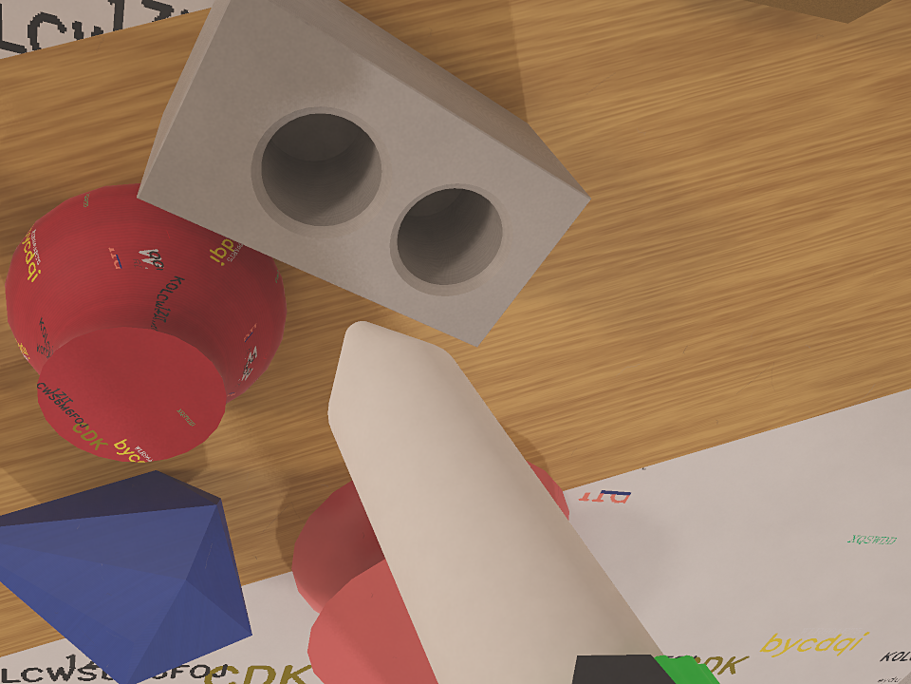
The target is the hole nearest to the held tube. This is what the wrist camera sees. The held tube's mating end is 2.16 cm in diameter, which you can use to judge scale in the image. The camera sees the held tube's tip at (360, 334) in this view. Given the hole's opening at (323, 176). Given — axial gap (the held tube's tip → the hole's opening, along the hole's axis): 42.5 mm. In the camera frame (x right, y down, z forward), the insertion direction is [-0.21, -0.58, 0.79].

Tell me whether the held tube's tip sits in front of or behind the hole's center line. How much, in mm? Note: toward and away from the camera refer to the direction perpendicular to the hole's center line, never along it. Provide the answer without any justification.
11.4 mm behind

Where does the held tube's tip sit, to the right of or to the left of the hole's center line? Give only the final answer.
right

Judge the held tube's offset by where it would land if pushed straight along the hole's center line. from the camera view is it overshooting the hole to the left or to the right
to the right

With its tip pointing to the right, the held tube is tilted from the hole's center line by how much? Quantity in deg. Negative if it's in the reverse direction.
-11

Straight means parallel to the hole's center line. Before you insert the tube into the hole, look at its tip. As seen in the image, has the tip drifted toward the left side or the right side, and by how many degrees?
The left side, 11 degrees

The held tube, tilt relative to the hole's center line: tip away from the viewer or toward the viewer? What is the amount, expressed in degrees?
0 degrees

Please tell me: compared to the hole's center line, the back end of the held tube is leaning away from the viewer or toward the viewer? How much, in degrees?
0 degrees
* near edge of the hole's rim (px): (312, 117)
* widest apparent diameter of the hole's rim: 122 px
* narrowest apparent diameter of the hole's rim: 113 px
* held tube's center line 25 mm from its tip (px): (409, 423)
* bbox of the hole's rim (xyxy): [261, 117, 382, 230]
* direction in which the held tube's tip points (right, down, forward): [-0.39, -0.53, 0.75]
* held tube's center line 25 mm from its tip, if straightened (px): (378, 432)
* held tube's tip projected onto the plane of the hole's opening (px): (339, 223)
